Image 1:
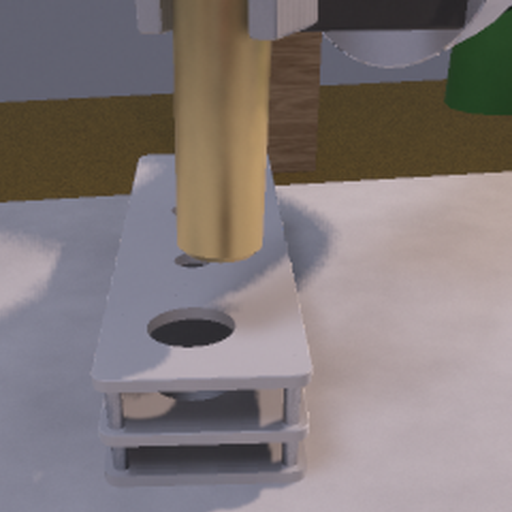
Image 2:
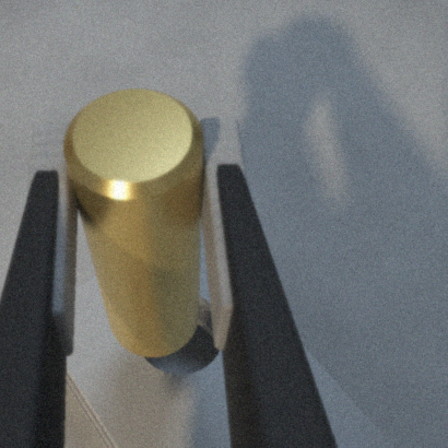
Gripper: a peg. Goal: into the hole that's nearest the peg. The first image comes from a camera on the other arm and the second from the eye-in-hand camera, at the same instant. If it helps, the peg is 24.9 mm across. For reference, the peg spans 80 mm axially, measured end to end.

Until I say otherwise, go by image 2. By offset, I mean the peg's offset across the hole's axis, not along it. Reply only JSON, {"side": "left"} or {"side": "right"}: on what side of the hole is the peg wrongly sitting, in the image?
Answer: {"side": "left"}

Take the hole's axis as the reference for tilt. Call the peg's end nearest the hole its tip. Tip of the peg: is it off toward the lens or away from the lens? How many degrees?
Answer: Away from the lens, 2°

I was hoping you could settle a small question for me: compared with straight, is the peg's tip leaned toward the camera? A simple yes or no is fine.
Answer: No

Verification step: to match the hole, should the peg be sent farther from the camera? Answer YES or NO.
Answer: YES

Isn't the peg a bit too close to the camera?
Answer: Yes
